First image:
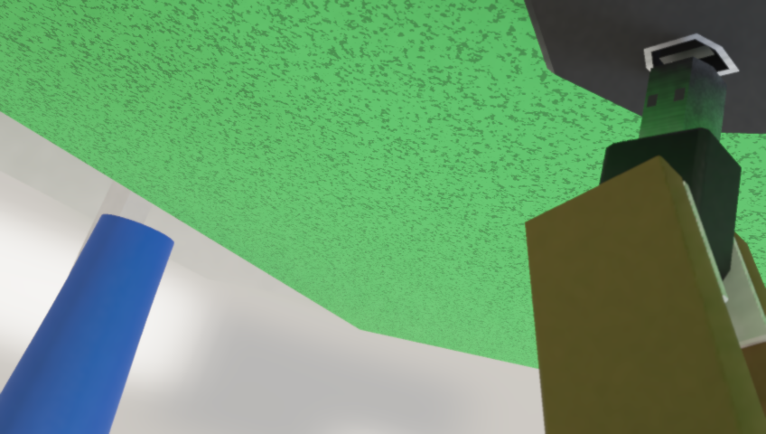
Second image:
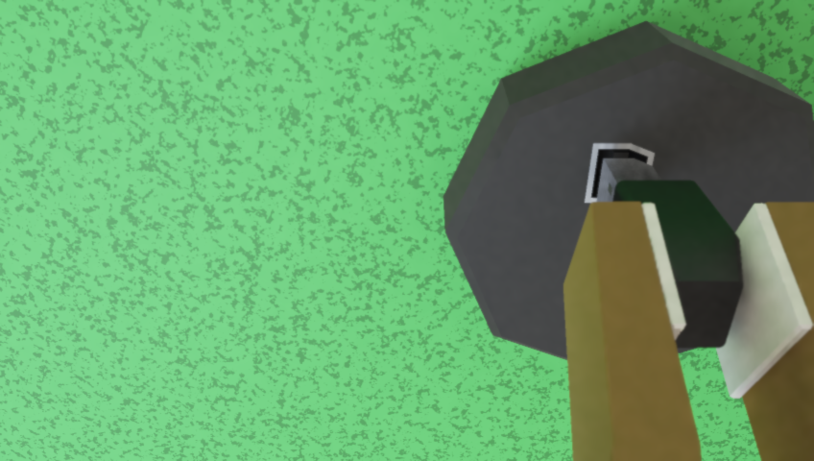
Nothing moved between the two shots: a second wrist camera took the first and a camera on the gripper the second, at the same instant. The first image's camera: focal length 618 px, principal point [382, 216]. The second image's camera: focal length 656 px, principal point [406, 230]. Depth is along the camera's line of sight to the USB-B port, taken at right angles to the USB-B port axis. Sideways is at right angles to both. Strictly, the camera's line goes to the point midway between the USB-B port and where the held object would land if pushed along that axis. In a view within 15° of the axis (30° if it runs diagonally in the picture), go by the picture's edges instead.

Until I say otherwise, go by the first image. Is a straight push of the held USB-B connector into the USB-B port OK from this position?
Yes. It's lined up and straight, so push it straight in.
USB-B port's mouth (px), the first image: [685, 61]
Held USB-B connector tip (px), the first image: [684, 76]
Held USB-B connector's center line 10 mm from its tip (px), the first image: [674, 140]
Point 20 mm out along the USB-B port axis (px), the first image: [665, 193]
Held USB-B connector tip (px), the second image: [623, 182]
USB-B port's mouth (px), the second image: [619, 173]
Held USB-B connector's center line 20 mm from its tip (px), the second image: [665, 255]
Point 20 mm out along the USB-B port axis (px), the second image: [659, 243]
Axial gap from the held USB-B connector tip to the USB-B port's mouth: 2.5 mm
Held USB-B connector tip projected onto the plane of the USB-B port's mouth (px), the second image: [619, 174]
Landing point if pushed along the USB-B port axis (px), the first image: [686, 60]
